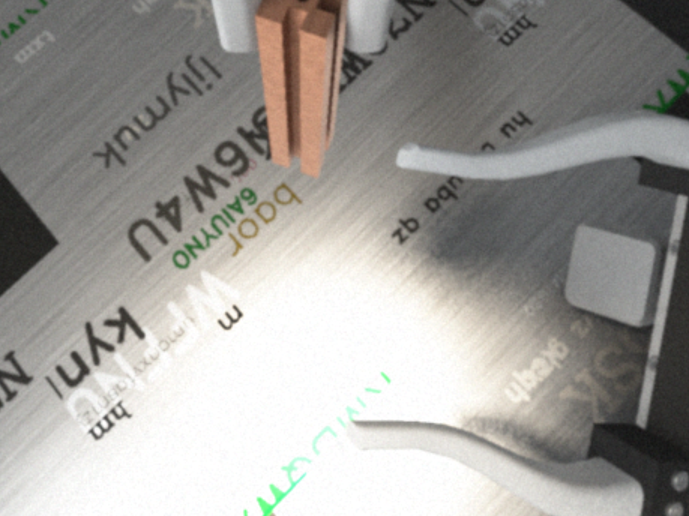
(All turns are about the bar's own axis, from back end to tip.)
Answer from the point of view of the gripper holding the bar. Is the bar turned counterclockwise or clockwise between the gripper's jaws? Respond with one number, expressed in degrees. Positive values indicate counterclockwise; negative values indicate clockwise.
-20
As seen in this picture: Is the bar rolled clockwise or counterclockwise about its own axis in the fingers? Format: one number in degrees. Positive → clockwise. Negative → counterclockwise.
+20
